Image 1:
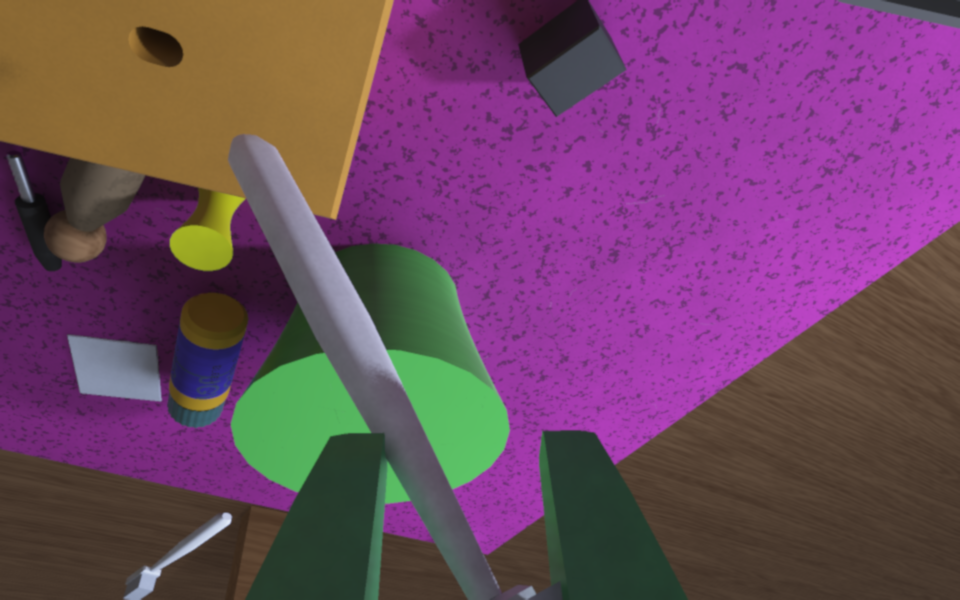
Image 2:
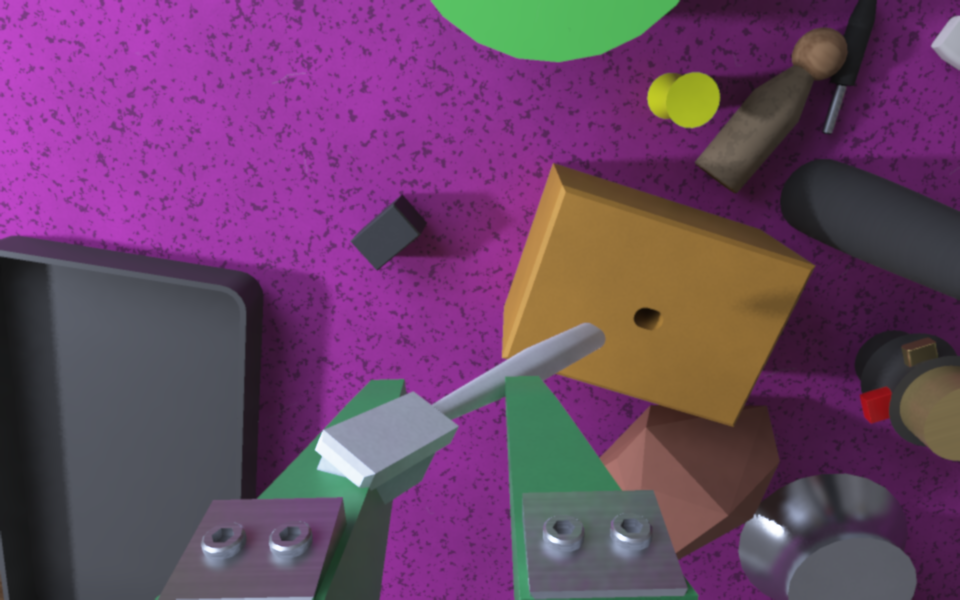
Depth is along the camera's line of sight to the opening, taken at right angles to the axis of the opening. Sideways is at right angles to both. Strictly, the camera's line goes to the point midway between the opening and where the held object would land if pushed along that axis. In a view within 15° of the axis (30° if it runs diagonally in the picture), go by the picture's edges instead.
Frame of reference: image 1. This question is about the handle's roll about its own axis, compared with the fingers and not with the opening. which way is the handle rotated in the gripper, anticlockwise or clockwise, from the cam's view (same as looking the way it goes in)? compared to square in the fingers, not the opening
clockwise
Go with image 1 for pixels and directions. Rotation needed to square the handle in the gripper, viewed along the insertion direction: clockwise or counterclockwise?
Counterclockwise
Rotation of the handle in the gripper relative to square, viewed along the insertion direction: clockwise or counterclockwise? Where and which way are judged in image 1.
Clockwise
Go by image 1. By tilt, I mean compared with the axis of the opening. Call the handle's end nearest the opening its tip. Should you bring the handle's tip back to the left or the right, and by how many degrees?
The right, 28°
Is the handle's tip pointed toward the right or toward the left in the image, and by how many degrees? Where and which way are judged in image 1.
Toward the left, 28°
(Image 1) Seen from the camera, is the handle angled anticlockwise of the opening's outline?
No
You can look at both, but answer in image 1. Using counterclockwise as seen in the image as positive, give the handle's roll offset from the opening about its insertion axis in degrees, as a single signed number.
-7
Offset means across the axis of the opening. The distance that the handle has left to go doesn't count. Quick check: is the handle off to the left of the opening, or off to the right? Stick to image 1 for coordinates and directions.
It's off to the right.
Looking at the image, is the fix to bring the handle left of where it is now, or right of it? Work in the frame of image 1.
The fix is to bring it left.
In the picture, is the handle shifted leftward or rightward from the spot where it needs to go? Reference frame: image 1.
It's shifted rightward.
